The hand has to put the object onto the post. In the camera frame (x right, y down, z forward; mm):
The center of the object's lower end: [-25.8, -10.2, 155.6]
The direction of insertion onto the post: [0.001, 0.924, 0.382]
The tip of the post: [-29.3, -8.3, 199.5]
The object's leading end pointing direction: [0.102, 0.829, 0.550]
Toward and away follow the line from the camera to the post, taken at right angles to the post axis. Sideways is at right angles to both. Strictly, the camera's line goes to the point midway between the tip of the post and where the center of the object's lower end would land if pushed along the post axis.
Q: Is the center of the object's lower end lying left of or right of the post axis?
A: left

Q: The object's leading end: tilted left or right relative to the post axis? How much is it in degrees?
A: right, 7 deg

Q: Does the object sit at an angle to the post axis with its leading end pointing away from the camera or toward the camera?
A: away

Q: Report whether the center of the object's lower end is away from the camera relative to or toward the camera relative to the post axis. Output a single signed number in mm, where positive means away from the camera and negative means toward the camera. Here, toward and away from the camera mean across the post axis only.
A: -40
